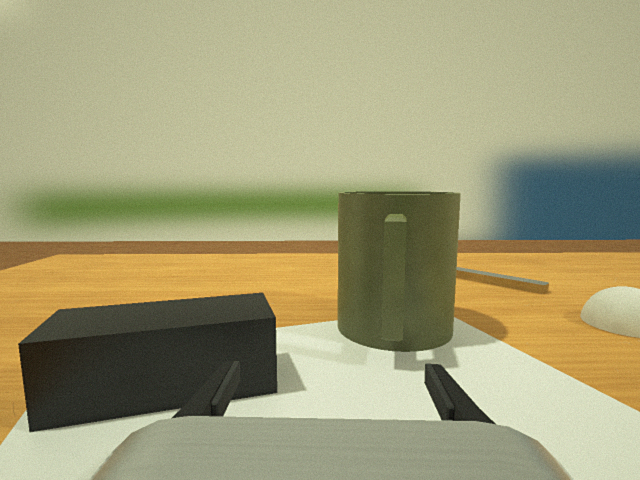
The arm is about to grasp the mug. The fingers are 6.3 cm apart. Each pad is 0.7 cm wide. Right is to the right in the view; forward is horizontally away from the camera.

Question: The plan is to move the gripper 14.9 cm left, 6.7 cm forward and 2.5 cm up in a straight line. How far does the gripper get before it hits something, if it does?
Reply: All the way
